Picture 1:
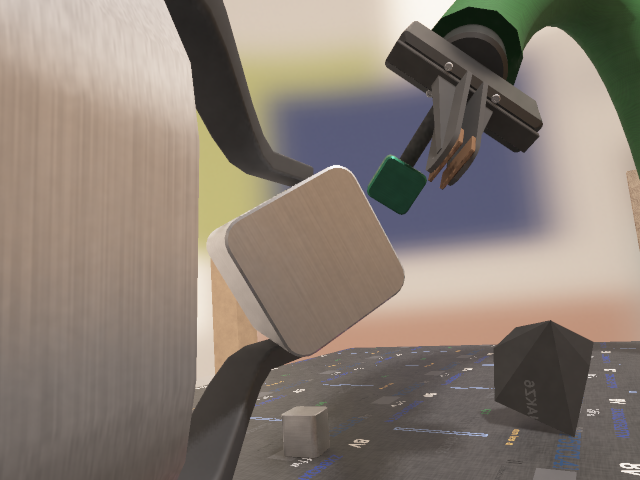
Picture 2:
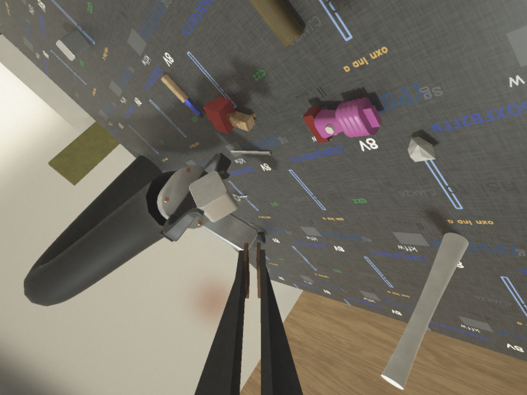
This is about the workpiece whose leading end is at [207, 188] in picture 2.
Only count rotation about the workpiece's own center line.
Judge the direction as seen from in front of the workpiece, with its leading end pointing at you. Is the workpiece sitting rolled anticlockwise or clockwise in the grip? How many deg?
31° clockwise
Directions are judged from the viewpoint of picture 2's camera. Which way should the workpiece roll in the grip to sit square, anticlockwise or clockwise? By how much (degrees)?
31° anticlockwise
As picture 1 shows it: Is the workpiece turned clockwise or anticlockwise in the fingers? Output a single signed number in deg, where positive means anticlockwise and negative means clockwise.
31
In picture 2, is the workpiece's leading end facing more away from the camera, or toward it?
Toward
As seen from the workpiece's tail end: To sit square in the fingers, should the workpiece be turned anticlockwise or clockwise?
Clockwise
